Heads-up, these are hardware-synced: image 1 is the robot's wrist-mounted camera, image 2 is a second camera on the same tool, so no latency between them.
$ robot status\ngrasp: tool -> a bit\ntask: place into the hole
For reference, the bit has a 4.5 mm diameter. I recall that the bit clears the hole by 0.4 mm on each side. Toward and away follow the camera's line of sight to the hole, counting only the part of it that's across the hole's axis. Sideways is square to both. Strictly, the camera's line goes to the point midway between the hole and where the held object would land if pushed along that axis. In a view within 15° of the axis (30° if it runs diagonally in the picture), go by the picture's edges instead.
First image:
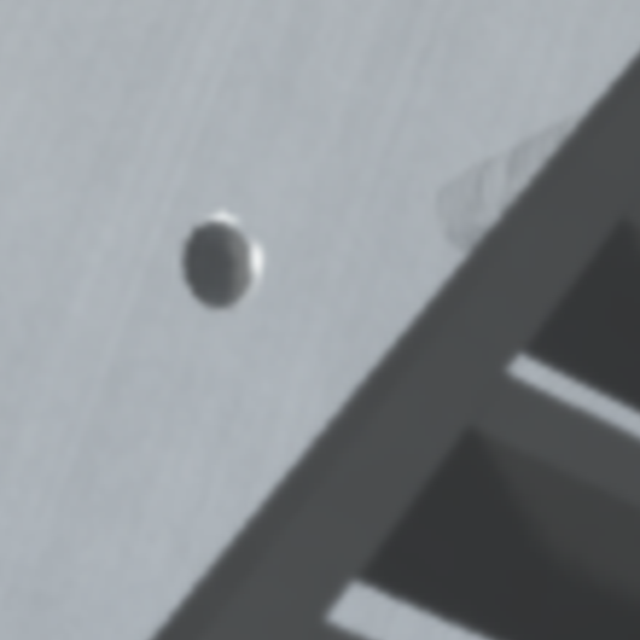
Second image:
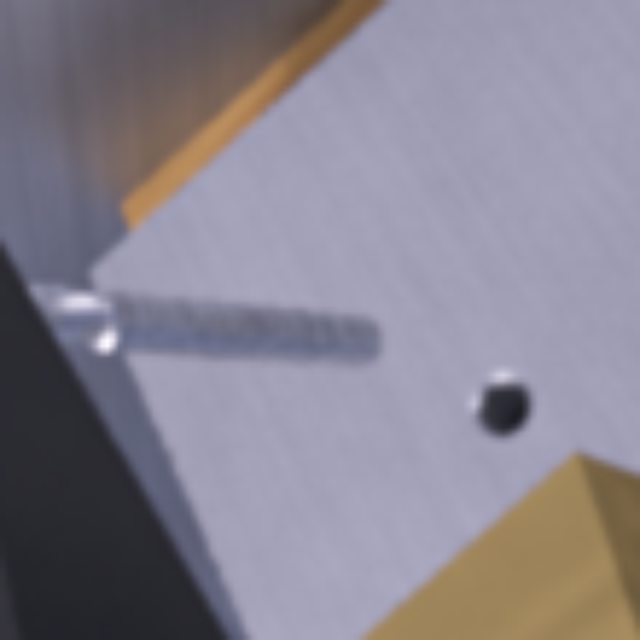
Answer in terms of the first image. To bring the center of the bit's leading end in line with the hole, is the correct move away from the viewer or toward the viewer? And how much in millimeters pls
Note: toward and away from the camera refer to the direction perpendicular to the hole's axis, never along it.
0 mm
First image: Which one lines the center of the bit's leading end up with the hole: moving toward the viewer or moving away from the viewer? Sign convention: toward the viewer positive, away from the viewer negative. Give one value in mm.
0
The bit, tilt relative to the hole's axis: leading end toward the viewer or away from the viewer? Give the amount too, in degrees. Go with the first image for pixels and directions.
13 deg away
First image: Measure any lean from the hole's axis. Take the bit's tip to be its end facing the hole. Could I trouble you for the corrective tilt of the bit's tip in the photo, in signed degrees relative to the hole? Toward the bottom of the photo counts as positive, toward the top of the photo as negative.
-8°
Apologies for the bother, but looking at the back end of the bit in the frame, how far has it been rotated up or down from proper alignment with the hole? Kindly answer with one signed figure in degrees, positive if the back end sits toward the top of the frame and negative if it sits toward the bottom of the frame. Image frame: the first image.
+8°
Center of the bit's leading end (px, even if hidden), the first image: (469, 216)
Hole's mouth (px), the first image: (222, 263)
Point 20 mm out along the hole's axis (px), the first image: (438, 233)
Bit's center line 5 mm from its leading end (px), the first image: (511, 195)
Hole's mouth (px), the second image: (501, 406)
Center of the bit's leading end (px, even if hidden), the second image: (365, 342)
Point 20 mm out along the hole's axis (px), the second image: (384, 356)
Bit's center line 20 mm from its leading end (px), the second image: (172, 326)
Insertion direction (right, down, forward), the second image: [0.70, 0.23, 0.68]
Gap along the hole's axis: 22 mm
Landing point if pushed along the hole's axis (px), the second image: (497, 400)
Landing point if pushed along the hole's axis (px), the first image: (226, 252)
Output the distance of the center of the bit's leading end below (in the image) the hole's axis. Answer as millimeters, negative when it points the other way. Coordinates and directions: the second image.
0
